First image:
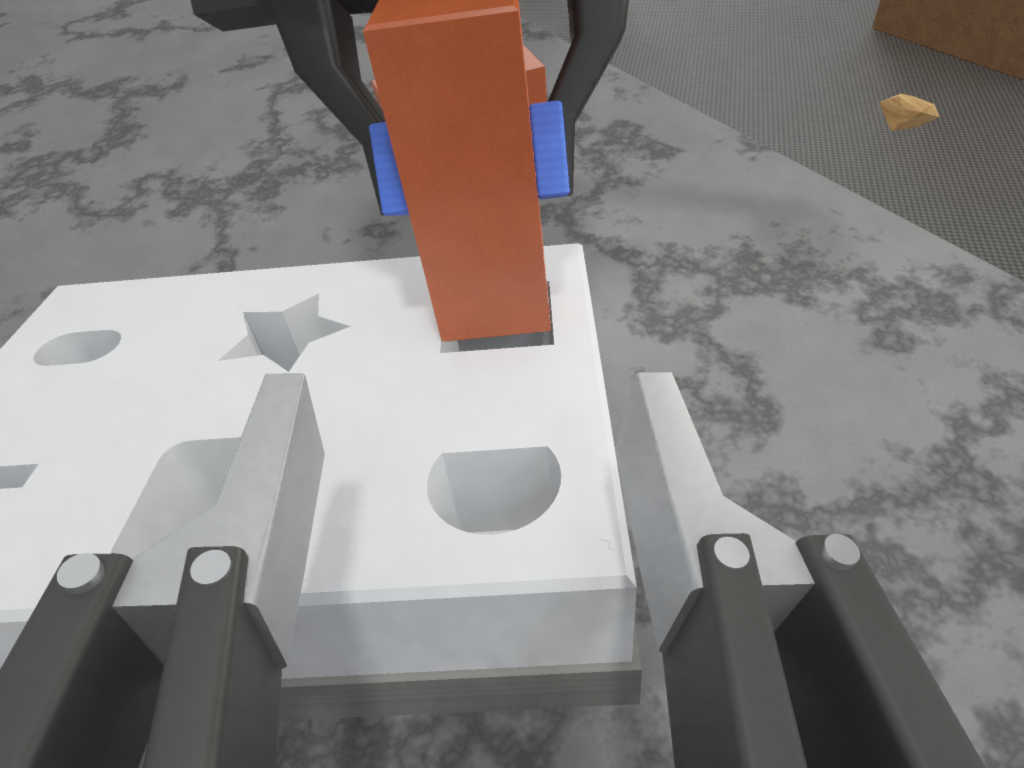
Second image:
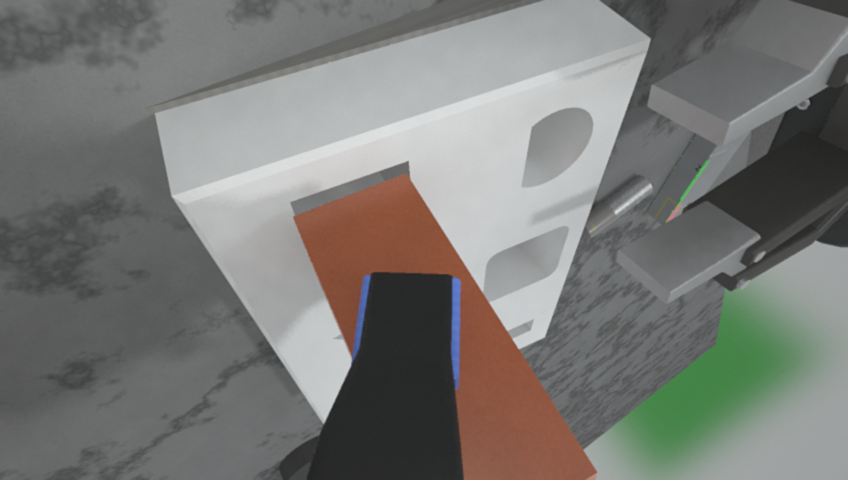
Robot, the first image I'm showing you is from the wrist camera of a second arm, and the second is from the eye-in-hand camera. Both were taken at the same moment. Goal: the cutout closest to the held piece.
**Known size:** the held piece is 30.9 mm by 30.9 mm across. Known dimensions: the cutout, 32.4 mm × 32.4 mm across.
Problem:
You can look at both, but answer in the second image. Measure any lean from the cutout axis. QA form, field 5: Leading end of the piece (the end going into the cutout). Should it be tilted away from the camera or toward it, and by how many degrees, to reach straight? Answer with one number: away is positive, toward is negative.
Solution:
2°
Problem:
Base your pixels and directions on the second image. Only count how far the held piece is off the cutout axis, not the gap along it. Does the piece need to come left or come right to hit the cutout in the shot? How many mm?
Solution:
Right, 1 mm
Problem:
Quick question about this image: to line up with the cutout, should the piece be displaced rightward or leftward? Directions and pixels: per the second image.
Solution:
It should be displaced rightward.
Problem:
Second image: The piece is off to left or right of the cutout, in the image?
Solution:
Left
